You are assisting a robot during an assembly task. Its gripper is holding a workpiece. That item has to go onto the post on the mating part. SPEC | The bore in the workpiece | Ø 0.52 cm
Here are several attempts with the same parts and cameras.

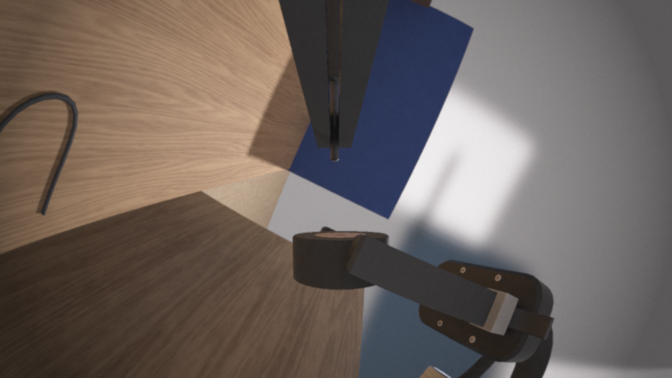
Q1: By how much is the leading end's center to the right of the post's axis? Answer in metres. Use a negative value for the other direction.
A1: 0.0029

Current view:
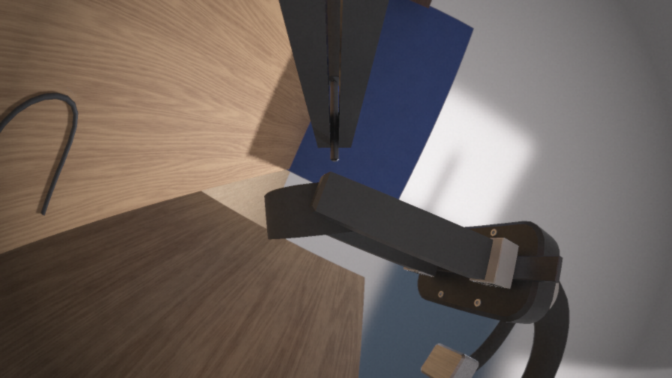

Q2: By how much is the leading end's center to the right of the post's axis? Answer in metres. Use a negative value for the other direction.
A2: -0.0103

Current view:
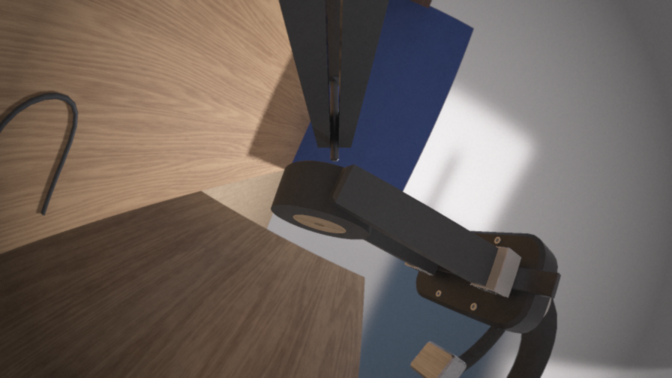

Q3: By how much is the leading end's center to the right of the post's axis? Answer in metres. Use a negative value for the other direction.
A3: -0.0019

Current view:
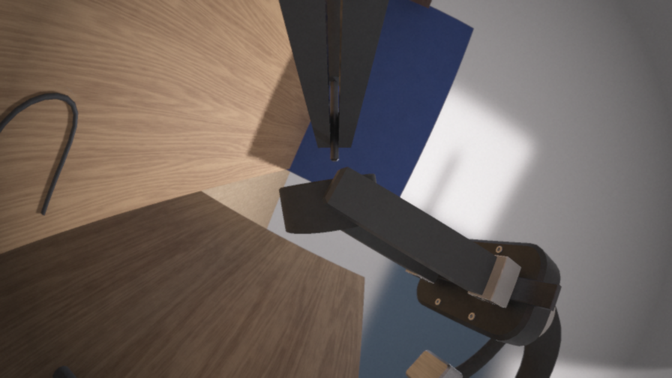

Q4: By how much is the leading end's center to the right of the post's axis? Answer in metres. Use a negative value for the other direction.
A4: -0.0038

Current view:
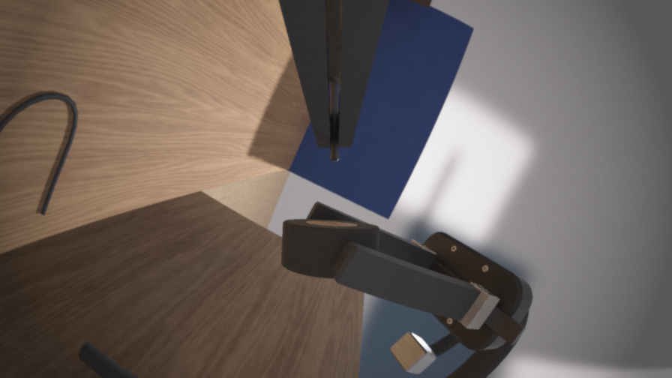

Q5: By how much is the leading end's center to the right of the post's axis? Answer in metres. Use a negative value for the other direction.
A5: -0.0016

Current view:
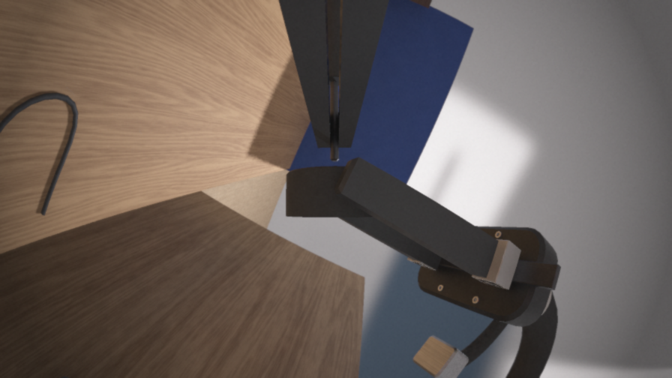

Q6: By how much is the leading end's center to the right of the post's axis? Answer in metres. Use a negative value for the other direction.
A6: 0.0000

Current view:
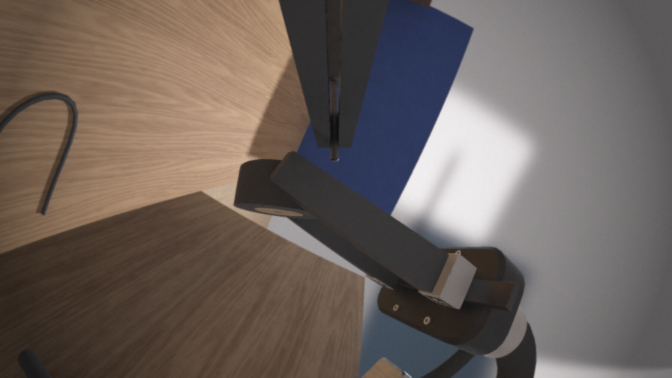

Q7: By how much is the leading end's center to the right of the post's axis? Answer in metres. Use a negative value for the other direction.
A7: -0.0256

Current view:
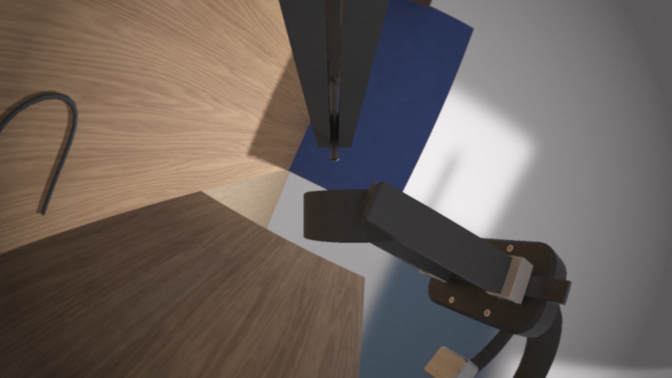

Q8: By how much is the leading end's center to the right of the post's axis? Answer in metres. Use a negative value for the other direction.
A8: 0.0089
